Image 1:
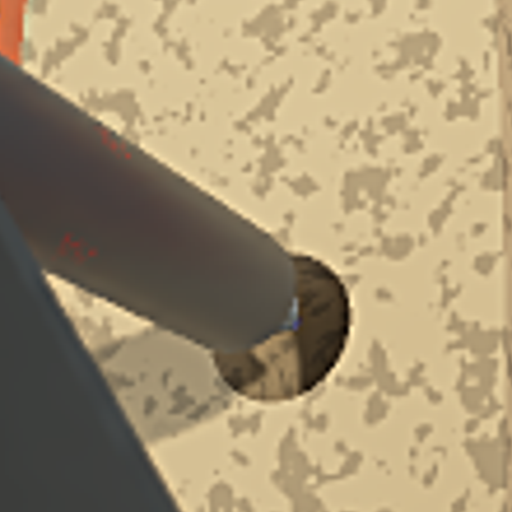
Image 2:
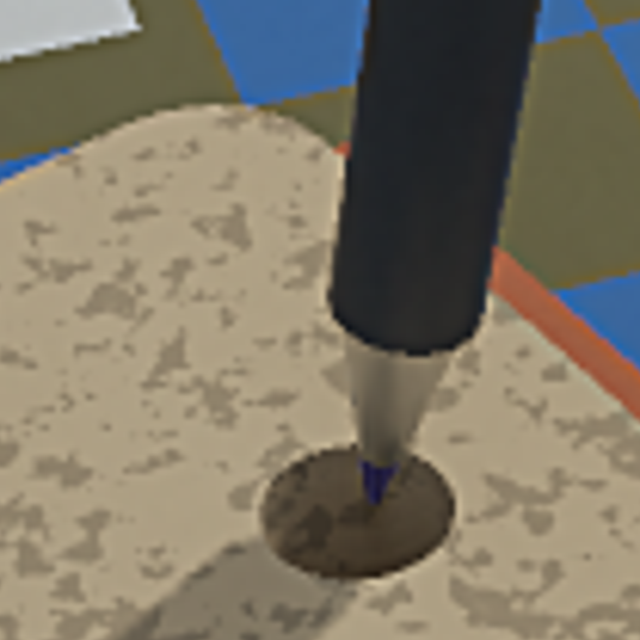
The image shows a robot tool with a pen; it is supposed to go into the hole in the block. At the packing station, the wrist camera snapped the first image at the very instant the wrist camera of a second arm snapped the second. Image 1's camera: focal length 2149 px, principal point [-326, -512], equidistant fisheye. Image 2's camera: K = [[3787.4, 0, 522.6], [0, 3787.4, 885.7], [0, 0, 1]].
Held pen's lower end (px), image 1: [294, 322]
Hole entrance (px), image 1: [279, 327]
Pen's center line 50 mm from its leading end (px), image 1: [79, 201]
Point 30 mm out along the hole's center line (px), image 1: [107, 235]
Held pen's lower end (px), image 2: [373, 498]
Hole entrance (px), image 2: [357, 511]
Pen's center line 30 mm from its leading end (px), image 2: [431, 141]
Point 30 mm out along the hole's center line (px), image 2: [326, 155]
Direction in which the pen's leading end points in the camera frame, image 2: [-0.15, 0.66, 0.74]
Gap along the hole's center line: 0.2 mm
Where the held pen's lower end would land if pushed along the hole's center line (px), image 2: [373, 500]
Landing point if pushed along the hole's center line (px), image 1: [295, 323]
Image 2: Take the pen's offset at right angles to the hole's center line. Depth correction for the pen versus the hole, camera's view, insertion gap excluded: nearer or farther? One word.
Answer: nearer
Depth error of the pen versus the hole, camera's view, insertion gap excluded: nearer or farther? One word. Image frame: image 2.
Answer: farther
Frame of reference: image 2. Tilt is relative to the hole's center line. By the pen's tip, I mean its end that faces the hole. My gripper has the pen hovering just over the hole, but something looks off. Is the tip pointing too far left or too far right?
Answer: Too far left.
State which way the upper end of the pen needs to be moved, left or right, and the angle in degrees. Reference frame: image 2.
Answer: Left, 10.3 degrees
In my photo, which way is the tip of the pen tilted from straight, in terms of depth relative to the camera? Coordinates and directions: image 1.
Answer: Away from the camera
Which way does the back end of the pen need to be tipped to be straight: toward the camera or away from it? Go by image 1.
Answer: The back end needs to be tipped away from the camera.
